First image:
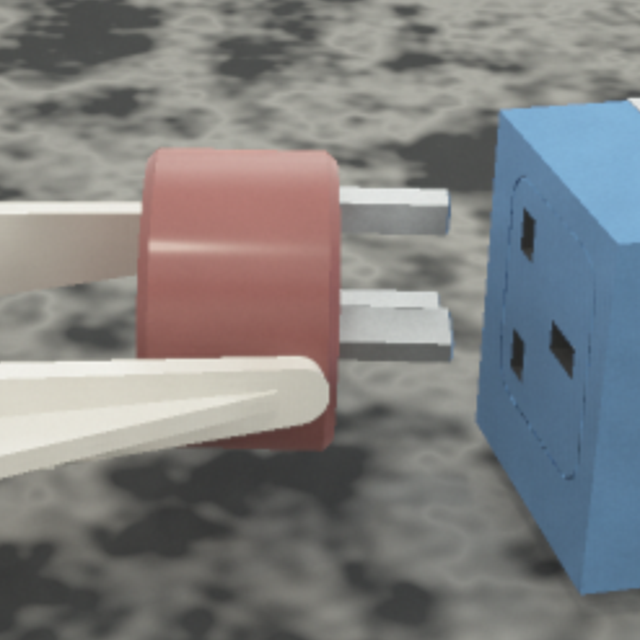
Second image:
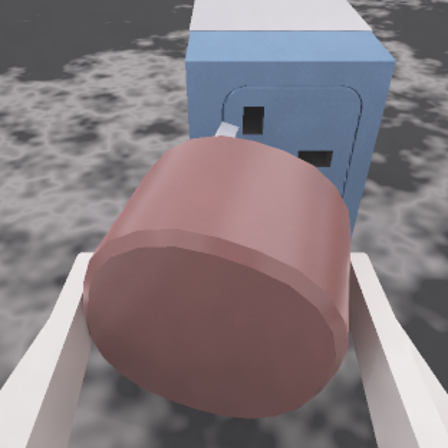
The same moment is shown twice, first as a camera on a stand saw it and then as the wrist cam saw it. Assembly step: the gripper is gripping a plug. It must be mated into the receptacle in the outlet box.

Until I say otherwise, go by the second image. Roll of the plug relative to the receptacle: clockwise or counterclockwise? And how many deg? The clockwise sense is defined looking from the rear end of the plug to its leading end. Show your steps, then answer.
Across its leading end, its midline runs from (210, 170) to (298, 200)
Matched to the receptacle, that would run from (209, 179) to (300, 191)
So it's rolled about 13° clockwise
So: 13 degrees clockwise
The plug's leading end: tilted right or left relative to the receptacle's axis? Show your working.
Leading end at (254, 185)
30 mm back along its center line: (227, 269)
If it were straight, that would be at (262, 272)
The difference has a component of 34.4 px left
At about 5.07 px/mm, that's 34.4 / 5.07 = 6.8 mm
Its rear end leans asin(6.8 / 30) = 13° that way, so its leading end points right
So: right
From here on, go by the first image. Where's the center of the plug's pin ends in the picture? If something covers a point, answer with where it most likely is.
(448, 303)
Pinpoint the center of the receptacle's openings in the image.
(544, 325)
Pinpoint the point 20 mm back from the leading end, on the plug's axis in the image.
(323, 300)
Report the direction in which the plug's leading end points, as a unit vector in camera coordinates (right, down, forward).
[1.00, 0.02, -0.04]
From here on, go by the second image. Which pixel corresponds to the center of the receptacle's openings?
(286, 158)
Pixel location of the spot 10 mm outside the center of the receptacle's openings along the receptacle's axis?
(291, 179)
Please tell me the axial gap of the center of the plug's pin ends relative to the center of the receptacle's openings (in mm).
12.5
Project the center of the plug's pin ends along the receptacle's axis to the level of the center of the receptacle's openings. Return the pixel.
(251, 159)
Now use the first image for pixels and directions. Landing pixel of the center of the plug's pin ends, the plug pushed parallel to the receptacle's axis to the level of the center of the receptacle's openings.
(522, 296)
